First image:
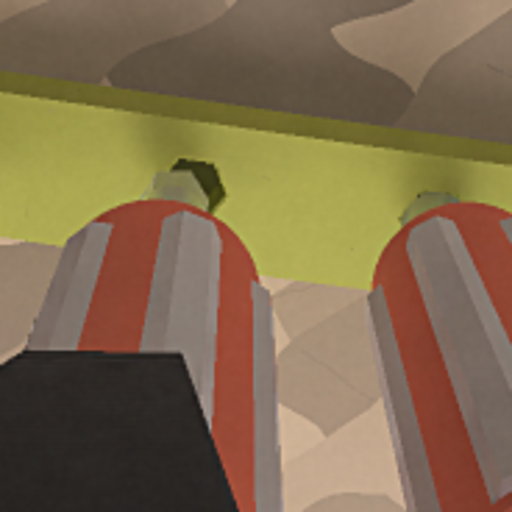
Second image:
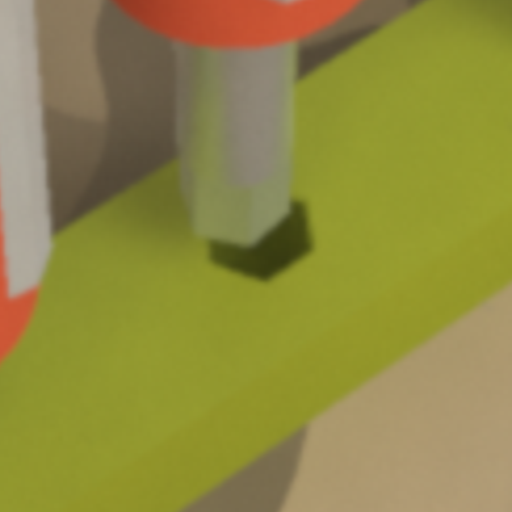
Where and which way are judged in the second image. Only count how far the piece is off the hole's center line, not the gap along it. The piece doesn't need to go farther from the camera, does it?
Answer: Yes, it does.
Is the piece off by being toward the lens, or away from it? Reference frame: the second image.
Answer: Toward the lens, 1.3 mm.
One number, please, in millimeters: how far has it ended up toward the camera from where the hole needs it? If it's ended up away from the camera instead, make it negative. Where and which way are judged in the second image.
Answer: +1.3 mm
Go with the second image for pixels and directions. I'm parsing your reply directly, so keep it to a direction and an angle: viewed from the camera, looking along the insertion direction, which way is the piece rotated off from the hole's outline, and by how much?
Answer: counterclockwise 8.5°
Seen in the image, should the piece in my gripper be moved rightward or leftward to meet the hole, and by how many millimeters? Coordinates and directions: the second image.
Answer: Rightward, 2.0 mm
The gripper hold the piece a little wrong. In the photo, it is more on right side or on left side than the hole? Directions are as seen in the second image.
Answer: Left side
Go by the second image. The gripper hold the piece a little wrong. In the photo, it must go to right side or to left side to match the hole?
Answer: Right side
